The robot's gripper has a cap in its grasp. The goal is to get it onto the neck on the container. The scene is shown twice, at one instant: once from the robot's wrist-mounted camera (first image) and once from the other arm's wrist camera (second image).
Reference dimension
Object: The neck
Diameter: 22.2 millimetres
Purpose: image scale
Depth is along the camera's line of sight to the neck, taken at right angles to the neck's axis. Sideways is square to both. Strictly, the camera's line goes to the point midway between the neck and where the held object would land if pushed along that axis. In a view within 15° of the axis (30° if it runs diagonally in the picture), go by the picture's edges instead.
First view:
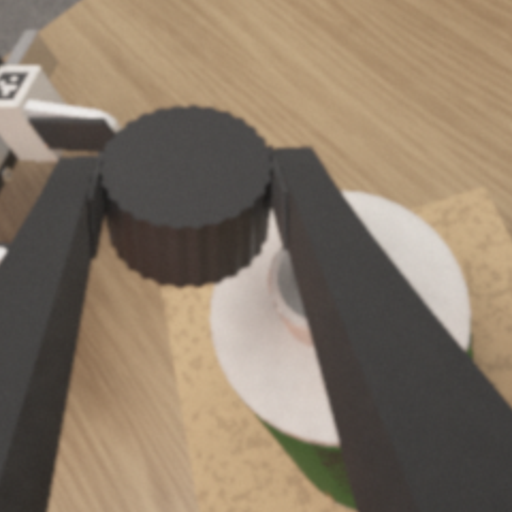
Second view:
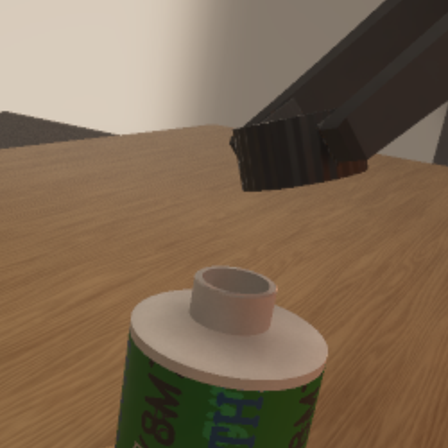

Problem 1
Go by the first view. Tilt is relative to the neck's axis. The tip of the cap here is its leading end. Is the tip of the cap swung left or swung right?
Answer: It's swung left.
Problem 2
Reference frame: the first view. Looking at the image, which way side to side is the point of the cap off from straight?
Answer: Left
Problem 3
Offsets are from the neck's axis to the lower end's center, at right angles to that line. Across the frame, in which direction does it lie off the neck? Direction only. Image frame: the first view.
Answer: left
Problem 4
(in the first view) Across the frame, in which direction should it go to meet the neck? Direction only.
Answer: right
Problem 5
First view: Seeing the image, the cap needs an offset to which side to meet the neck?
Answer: The right
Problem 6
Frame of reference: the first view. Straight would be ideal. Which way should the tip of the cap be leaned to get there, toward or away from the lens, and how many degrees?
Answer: Away from the lens, 7°
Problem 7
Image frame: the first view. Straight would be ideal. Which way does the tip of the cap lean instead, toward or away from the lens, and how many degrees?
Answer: Toward the lens, 7°
